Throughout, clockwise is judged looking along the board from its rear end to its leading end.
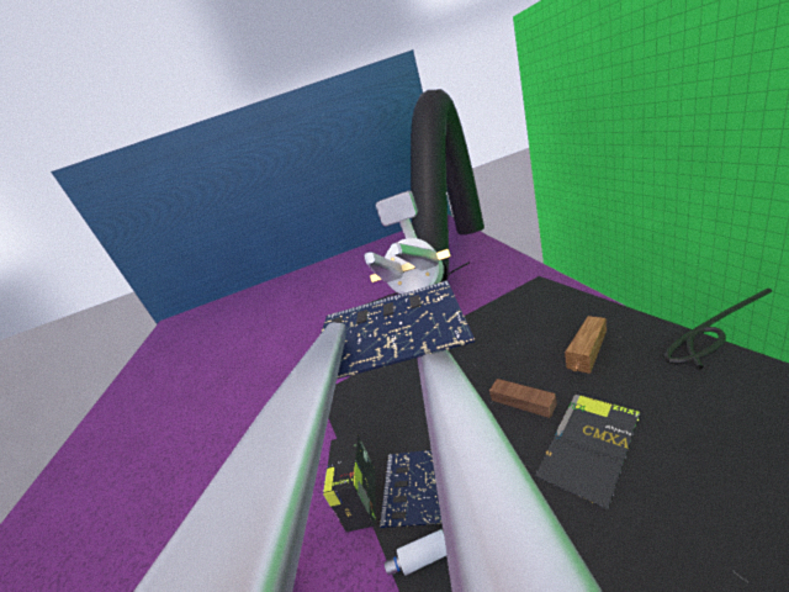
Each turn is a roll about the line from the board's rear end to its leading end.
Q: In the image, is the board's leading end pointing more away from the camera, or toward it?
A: away
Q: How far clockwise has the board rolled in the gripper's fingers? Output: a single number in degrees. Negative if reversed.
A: -19
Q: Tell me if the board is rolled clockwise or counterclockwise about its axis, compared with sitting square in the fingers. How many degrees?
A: counterclockwise, 19°
